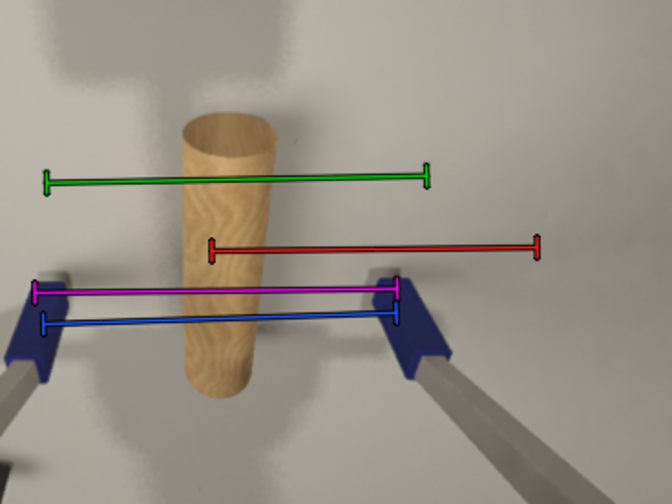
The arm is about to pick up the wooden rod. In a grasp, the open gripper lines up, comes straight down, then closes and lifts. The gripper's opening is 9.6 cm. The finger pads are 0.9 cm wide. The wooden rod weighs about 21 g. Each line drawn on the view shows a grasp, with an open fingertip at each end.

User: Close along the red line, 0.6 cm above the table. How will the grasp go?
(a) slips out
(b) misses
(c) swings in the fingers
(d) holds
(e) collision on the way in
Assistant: e
